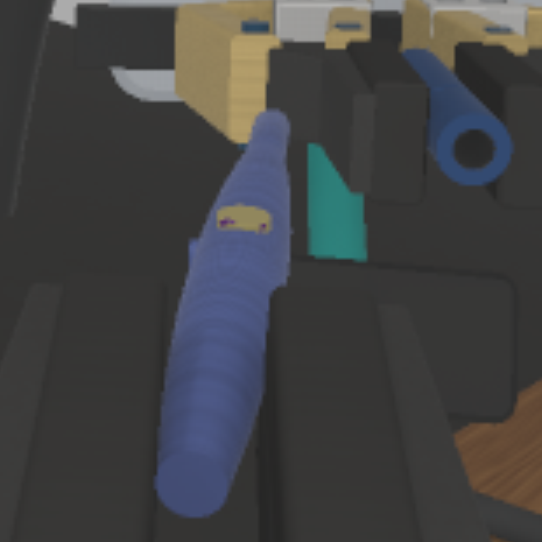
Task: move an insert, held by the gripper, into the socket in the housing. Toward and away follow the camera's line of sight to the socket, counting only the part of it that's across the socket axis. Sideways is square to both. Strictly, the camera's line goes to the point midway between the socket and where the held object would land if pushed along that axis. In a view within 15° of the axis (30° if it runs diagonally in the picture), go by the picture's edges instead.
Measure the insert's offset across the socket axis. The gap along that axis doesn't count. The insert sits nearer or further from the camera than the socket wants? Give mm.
Nearer, 15.0 mm.
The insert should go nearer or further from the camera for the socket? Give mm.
Further, 15.0 mm.
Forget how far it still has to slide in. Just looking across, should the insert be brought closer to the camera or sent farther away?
farther away
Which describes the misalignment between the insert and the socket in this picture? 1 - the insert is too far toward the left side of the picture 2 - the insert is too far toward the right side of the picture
1
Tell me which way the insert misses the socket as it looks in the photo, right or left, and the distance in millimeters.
Left, 21.8 millimeters
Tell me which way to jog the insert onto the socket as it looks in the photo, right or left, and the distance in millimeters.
Right, 21.8 millimeters
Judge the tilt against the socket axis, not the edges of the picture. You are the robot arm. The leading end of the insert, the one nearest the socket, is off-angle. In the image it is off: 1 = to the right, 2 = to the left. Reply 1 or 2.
1
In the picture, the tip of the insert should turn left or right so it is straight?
left
